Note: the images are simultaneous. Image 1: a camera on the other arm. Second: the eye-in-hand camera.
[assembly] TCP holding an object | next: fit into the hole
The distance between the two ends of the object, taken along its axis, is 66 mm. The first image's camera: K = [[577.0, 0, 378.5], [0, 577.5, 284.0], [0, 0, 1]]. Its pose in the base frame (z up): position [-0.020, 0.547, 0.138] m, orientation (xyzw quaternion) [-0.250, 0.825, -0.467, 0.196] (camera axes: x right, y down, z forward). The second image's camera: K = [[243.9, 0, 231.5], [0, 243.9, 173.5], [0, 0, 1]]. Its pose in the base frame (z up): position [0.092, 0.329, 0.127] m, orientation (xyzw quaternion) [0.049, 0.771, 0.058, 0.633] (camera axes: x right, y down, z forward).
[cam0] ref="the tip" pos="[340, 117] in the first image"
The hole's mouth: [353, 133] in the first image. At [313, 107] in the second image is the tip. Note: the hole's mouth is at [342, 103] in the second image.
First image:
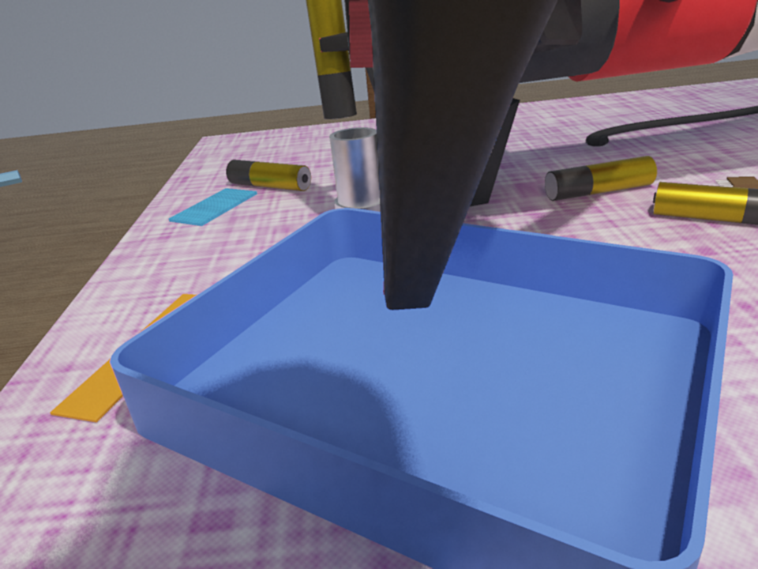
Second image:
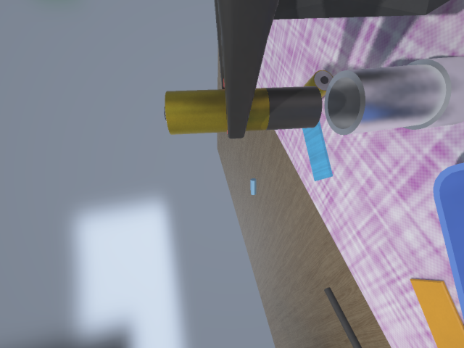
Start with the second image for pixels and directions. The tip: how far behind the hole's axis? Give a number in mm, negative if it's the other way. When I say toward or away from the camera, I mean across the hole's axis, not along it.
10
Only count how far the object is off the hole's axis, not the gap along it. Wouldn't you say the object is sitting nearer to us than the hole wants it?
No
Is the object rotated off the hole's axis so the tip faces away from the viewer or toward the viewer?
toward
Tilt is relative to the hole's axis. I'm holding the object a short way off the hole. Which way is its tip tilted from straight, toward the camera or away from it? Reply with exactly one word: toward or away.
toward
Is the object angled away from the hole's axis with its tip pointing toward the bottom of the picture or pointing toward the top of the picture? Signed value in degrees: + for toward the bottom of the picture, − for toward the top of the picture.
4
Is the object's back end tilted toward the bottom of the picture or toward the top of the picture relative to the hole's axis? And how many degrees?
up, 4°
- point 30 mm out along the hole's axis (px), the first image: [346, 75]
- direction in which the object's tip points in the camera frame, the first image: [0.12, 0.92, 0.37]
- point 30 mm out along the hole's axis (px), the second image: [276, 111]
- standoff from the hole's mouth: 8 mm
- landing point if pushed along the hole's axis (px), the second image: [328, 105]
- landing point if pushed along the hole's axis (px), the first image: [342, 131]
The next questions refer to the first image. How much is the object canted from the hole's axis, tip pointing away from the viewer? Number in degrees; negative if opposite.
-8
